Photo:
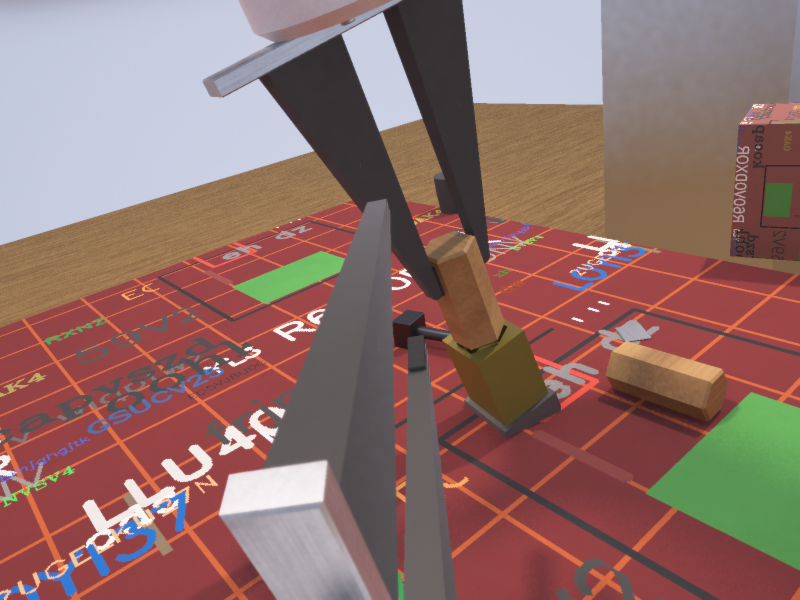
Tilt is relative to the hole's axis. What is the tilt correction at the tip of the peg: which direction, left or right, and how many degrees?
Right, 2°

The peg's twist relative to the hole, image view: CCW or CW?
CCW
